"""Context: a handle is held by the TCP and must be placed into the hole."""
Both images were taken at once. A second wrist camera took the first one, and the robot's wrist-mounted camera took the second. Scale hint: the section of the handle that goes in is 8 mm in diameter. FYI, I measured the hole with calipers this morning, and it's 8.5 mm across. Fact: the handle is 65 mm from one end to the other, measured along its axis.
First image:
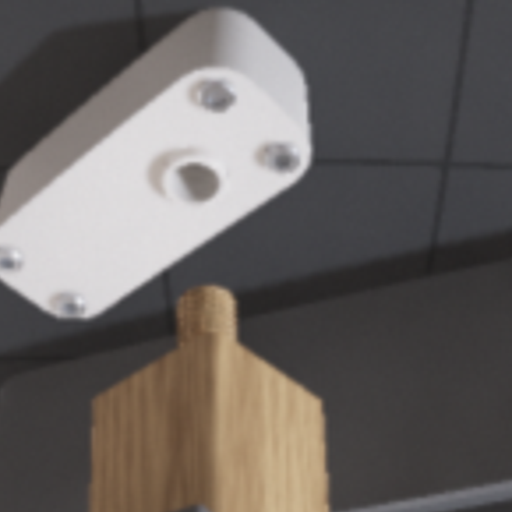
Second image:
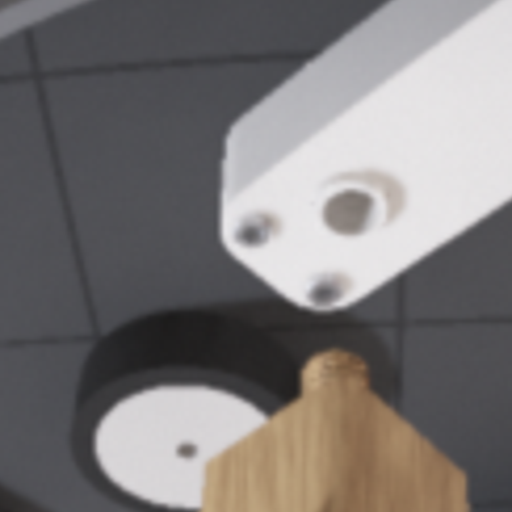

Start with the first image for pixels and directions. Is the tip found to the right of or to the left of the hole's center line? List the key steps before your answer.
Tip at (206, 303), hole at (194, 183)
Gap along the axis ≈ 29.9 mm
Pushed straight in, it lands at (214, 174)
Its miss has a component of 18.9 px to the right
Scale that way ≈ 6.14 px/mm
Offset = 18.9 / 6.14 = 3.1 mm
=> Right

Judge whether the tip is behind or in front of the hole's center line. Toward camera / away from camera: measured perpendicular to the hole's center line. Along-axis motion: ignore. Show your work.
The first image: tip at (206, 303), hole at (194, 183)
The second image: tip at (336, 373), hole at (351, 213)
Let g be the gap along the axis, d the offset away from the first image's camera, and s the offset to the right in the first image
s ≈ 3.1 mm
In the first image it looks 16.4 mm out along the axis: 0.61 g + 0.8 d - 0.01 s = 16.4
In the second image it looks 19.3 mm out along the axis: 0.6 g - 0.79 d - 0.12 s = 19.3
Solving: g = 29.9 mm, d = -2.2 mm
=> In front
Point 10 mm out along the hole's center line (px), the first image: (191, 221)
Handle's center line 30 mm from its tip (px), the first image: (209, 494)
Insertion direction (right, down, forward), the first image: [0.03, -0.78, 0.62]
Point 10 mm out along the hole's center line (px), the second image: (354, 258)
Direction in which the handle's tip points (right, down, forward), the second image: [0.02, -0.71, 0.70]
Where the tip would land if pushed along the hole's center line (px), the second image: (328, 224)

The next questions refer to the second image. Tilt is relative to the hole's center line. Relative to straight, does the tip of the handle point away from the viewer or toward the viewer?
away

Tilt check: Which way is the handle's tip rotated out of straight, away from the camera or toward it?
The tip is rotated 5° away from the camera.
